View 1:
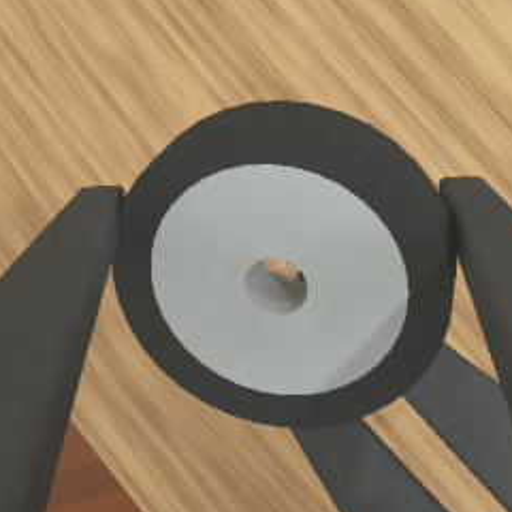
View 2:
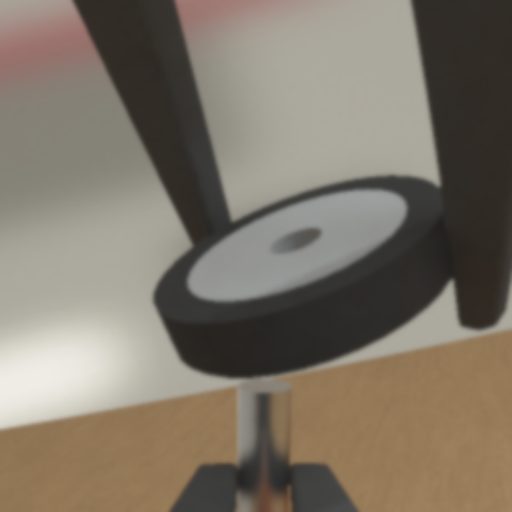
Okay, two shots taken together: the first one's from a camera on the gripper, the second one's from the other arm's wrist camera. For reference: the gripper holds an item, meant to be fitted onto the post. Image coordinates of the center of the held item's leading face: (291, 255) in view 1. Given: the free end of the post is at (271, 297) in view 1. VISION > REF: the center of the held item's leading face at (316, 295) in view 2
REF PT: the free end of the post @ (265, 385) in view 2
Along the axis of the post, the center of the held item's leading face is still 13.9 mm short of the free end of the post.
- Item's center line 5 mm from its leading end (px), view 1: (283, 271)
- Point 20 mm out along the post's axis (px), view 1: (255, 306)
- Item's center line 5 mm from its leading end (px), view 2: (305, 267)
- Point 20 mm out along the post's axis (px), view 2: (267, 257)
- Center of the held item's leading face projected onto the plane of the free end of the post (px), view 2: (314, 382)
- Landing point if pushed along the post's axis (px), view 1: (299, 253)
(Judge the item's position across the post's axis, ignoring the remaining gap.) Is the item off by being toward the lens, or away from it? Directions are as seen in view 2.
Away from the lens, 3 mm.
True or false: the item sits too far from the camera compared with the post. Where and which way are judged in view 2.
True
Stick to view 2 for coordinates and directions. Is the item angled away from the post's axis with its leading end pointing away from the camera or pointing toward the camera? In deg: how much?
Away, 16 degrees
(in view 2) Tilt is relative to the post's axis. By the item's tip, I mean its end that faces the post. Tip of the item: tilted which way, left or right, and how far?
21° to the right
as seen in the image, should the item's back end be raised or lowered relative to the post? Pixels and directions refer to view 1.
it should be raised.
